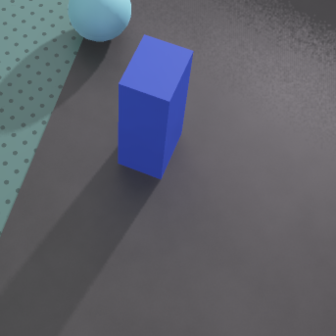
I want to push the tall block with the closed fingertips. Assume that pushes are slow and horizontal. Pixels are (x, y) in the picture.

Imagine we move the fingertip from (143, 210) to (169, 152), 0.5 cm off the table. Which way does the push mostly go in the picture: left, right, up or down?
up

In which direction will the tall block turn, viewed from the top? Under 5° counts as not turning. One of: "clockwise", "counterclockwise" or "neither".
counterclockwise
